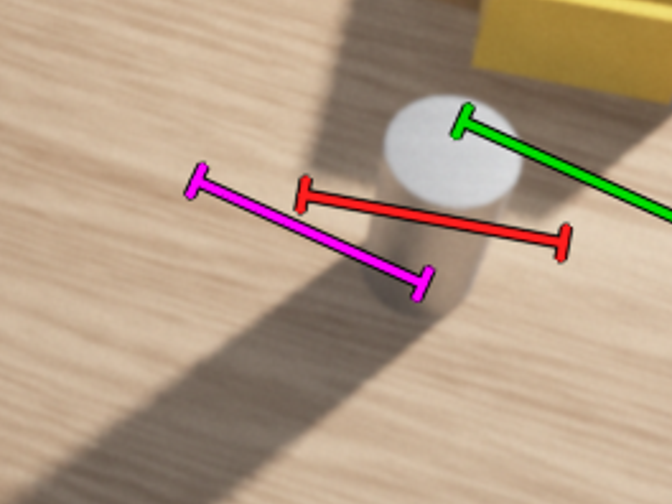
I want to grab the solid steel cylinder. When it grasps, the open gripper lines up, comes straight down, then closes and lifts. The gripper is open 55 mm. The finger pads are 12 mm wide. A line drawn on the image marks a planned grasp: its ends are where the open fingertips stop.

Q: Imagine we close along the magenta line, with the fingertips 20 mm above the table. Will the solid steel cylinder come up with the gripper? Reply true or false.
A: false
